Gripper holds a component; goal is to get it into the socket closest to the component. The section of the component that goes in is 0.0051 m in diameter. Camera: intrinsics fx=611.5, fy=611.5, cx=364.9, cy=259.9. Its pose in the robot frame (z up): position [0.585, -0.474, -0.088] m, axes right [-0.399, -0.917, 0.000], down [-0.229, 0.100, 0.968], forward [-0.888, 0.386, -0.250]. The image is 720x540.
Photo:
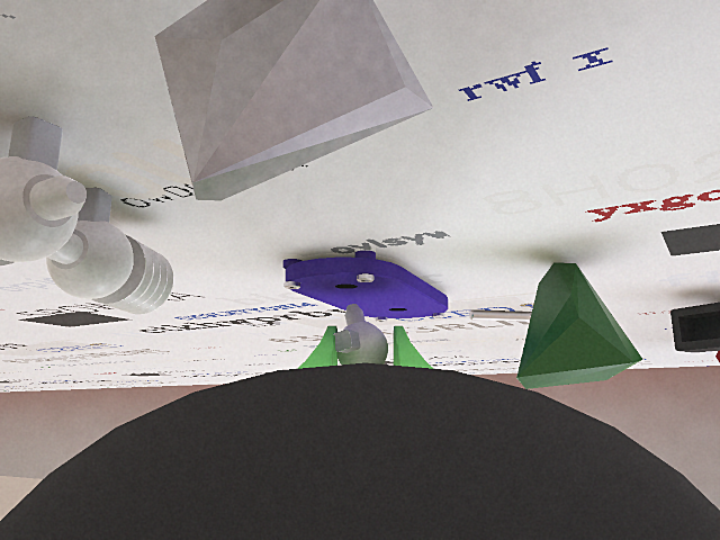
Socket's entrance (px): [346, 286]
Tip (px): [351, 305]
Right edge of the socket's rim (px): [357, 286]
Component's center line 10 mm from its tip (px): [360, 341]
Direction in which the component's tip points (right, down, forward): [-0.23, -0.93, 0.30]
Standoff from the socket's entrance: 3.1 mm
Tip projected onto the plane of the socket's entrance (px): [351, 293]
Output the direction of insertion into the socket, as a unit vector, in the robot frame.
[0.00, 0.00, -1.00]
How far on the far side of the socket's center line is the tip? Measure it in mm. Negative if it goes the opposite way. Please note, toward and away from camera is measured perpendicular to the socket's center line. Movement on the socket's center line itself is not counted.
9.7
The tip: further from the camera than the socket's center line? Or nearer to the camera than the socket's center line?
Further
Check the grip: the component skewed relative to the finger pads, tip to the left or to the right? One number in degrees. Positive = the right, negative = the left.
-13
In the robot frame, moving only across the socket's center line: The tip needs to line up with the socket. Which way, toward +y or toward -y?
-y
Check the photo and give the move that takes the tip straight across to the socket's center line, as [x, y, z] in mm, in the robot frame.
[9.4, -2.7, 0.0]
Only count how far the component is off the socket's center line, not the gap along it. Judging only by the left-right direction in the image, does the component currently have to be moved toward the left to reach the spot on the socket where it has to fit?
Yes
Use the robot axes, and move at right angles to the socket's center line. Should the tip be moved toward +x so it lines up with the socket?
Yes
